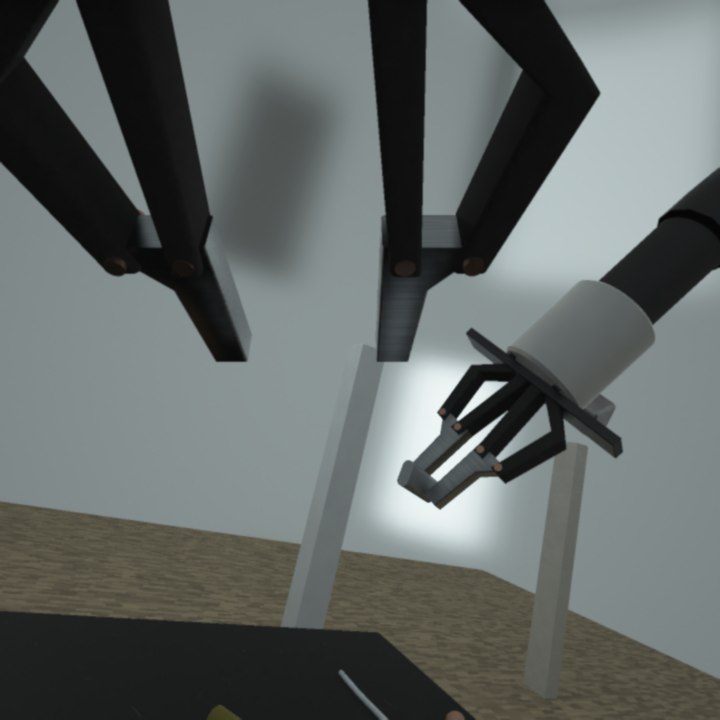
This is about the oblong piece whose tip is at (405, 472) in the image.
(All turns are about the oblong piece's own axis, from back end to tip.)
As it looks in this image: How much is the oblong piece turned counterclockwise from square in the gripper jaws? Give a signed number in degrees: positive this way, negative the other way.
+29
